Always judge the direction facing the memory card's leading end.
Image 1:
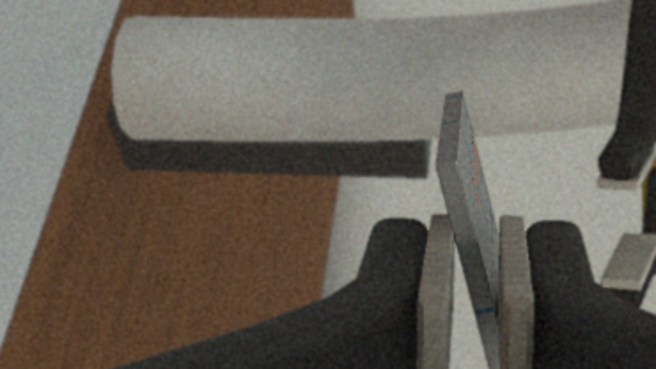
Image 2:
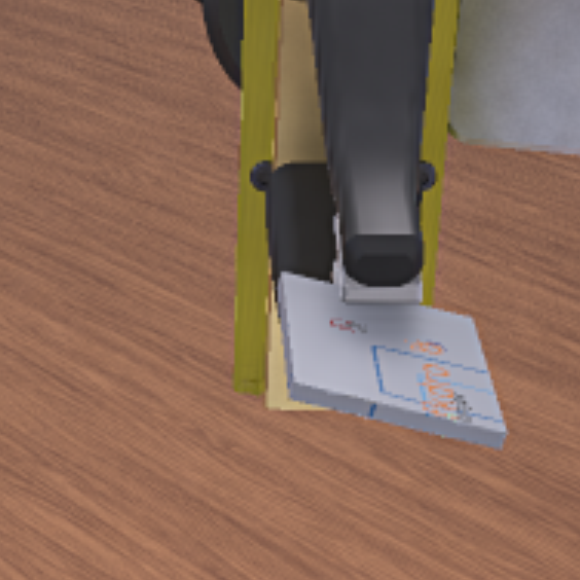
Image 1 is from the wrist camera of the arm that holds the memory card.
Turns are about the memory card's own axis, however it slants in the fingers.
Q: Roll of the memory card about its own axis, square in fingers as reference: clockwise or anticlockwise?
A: clockwise

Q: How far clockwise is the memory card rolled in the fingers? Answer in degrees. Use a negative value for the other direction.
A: 15
